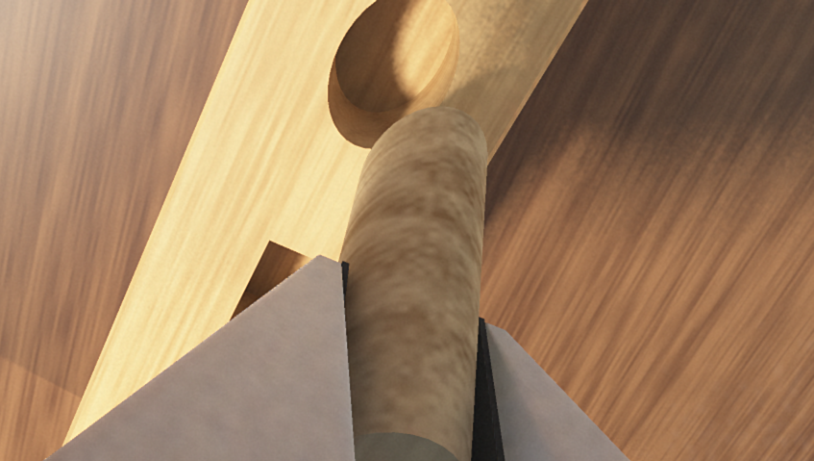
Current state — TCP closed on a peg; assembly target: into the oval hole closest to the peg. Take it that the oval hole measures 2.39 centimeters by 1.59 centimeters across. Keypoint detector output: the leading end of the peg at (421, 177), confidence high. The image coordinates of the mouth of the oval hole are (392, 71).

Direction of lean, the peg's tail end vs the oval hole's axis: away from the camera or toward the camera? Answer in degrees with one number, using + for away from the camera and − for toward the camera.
11

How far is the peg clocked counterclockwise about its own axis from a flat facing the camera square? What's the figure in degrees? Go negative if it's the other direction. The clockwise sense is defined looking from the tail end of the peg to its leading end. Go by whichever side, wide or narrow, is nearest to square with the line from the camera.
-19

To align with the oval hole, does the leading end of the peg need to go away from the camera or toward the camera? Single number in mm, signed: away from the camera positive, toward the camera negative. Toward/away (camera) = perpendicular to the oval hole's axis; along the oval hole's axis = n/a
-11

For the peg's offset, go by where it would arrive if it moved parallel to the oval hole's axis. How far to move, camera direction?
11 mm toward the camera.

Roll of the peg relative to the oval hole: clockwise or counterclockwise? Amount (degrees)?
Counterclockwise, 1 deg

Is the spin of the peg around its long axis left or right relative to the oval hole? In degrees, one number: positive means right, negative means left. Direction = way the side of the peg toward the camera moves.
-1
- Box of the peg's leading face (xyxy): [358, 106, 487, 239]
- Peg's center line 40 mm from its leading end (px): (382, 426)
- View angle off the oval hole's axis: 18 deg

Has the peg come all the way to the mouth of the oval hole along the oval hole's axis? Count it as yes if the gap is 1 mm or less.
No
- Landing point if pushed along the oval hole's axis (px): (420, 149)
